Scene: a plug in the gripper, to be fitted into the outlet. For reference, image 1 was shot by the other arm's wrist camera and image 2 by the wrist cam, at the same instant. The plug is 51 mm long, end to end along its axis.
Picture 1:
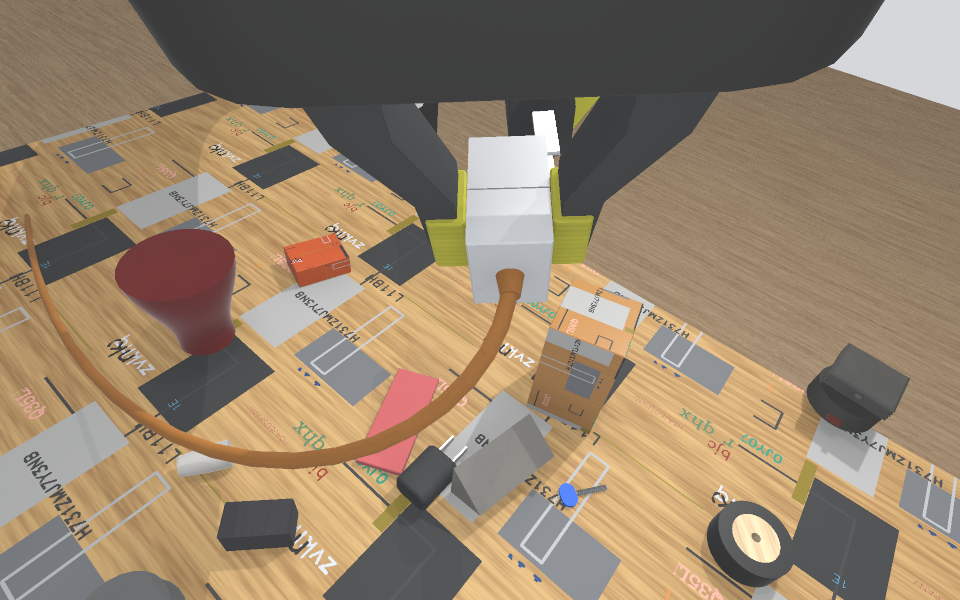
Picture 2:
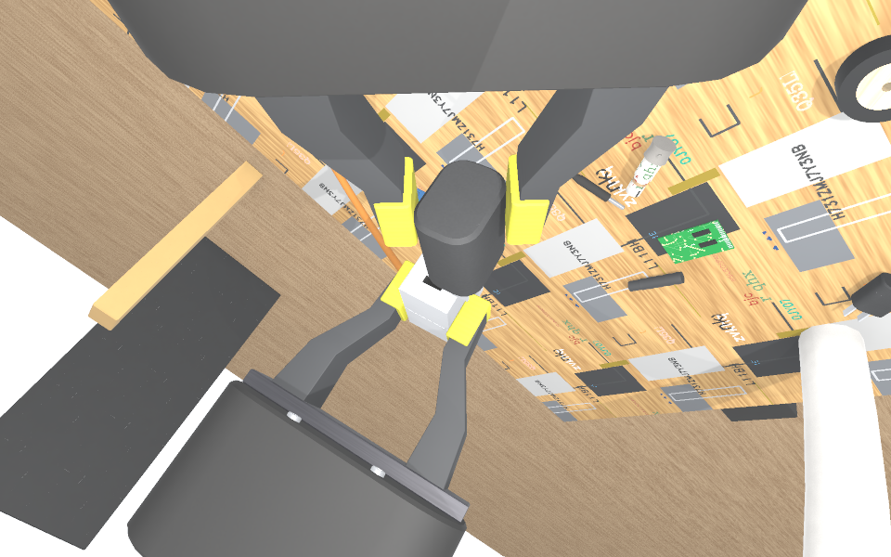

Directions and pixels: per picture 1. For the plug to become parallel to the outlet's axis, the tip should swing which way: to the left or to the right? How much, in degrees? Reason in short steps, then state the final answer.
Tip at (547, 170)
30 mm back along its center line: (537, 101)
If it were straight, that would be at (542, 101)
The difference has a component of 4.8 px to the left
At about 3.16 px/mm, that's 4.8 / 3.16 = 1.5 mm
Its back end leans asin(1.5 / 30) = 3° that way, so its tip points to the right
=> 3° left
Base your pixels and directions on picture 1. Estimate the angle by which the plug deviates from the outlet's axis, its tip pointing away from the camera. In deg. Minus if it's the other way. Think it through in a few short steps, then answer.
Tip at (547, 170)
30 mm back along its center line: (537, 101)
If it were straight, that would be at (542, 101)
The difference has a component of 0.1 px nearer to the camera
At about 2.58 px/mm, that's 0.1 / 2.58 = 0.0 mm
Its back end leans asin(0.0 / 30) = 0° that way
=> 0
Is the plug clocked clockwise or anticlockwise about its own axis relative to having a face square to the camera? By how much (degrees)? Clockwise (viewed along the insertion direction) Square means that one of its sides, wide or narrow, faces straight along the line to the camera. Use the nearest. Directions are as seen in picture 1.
9° anticlockwise
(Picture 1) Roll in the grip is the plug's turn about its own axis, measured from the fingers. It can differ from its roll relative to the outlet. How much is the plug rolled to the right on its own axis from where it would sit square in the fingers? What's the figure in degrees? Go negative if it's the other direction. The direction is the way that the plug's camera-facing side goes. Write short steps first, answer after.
Across its tip, its midline runs from (536, 171) to (558, 170)
Square in the fingers, that would run from (538, 167) to (556, 174)
So it's rolled about 30° to the left
=> -30
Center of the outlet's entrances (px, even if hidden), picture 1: (508, 173)
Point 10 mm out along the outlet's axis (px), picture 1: (507, 148)
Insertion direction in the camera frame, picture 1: [-0.01, 0.86, -0.51]
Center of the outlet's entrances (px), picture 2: (442, 269)
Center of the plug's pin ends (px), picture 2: (469, 282)
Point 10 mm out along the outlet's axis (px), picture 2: (440, 256)
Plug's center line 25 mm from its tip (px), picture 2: (465, 247)
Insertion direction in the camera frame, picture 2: [0.04, 0.44, 0.90]
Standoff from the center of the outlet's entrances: 0.3 mm
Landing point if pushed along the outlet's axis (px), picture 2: (469, 283)
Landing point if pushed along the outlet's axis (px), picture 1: (547, 171)
